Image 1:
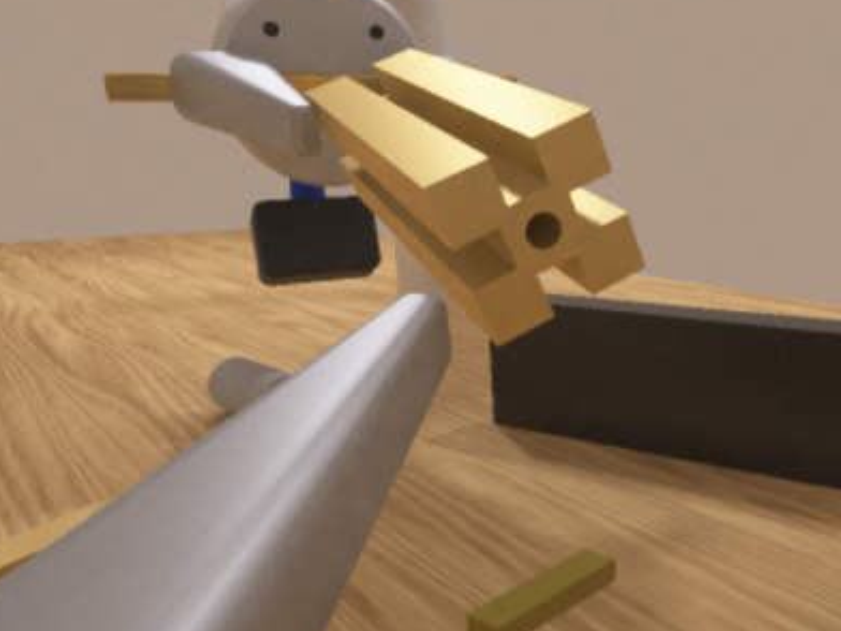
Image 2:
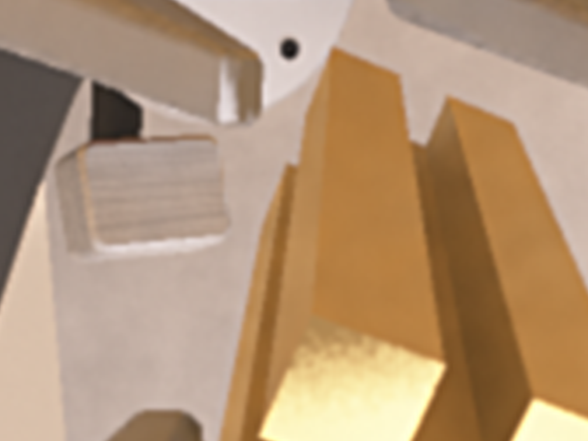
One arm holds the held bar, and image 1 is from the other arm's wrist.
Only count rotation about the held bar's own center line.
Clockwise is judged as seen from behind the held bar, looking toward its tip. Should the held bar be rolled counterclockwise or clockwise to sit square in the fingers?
Counterclockwise
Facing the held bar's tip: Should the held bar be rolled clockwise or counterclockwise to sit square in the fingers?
Clockwise
